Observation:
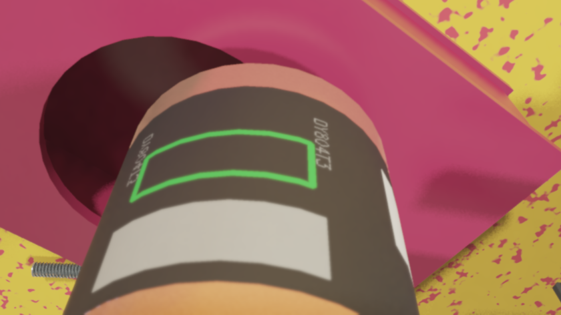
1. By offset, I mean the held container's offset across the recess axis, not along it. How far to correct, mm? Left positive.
23.5 mm
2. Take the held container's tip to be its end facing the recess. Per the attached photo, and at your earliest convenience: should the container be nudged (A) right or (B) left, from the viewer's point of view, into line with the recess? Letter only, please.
B
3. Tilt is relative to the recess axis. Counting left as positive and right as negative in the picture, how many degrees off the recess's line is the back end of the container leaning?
4°
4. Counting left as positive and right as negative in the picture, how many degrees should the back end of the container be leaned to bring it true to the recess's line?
-4°
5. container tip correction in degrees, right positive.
-4
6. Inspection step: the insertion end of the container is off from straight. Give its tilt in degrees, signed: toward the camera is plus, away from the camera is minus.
2°
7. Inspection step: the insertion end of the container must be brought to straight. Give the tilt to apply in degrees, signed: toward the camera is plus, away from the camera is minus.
-2°
